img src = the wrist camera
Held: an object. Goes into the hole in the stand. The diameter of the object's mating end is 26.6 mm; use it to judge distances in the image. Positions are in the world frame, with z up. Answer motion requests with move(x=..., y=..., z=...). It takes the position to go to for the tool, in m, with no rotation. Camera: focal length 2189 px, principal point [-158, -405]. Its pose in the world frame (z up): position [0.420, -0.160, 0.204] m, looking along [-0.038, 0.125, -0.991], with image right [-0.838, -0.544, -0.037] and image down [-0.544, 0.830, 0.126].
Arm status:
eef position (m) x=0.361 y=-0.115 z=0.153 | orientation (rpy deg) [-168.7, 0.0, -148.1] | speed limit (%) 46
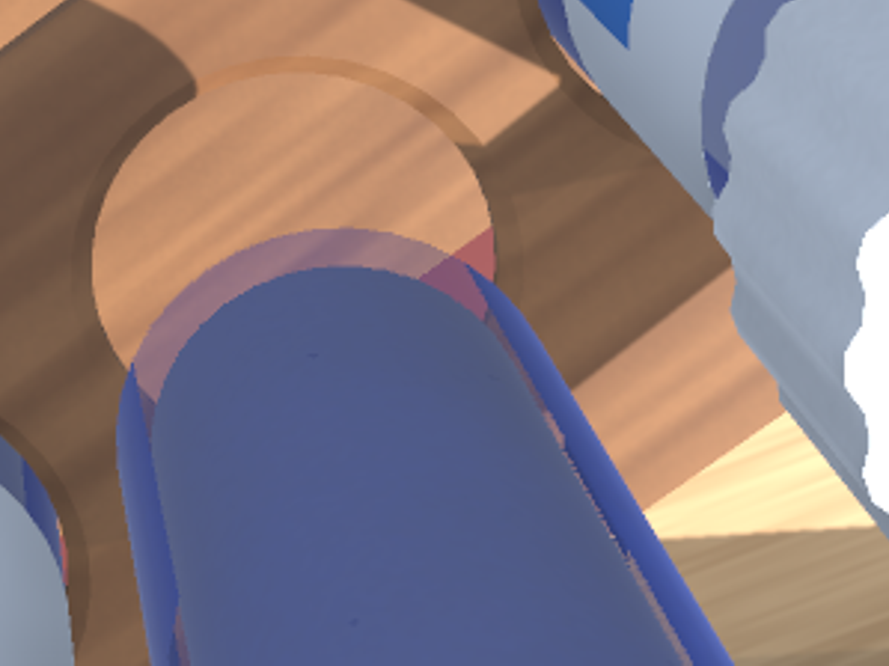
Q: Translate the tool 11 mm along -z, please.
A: move(x=0.361, y=-0.115, z=0.142)
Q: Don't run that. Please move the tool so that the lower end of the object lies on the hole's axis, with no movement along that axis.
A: move(x=0.362, y=-0.117, z=0.153)
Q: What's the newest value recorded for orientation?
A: [-168.7, 0.0, -148.1]
